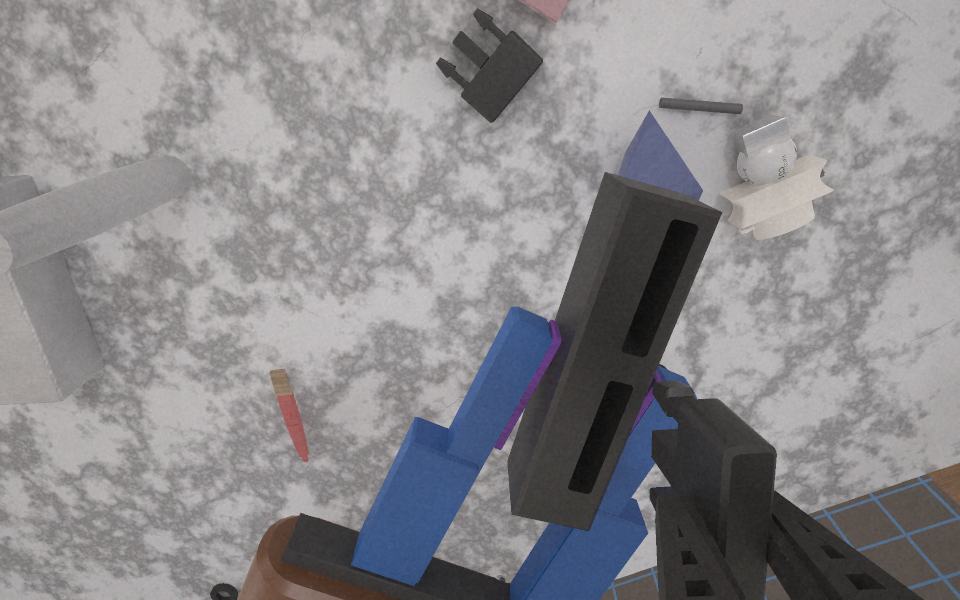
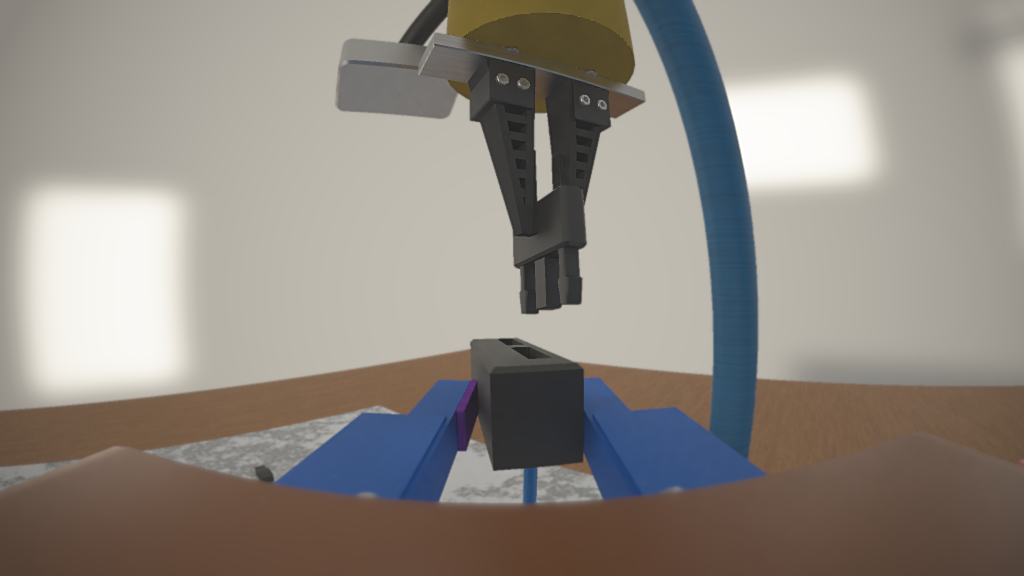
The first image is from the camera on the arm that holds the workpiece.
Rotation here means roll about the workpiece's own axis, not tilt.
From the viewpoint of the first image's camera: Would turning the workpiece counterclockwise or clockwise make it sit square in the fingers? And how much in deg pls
0°
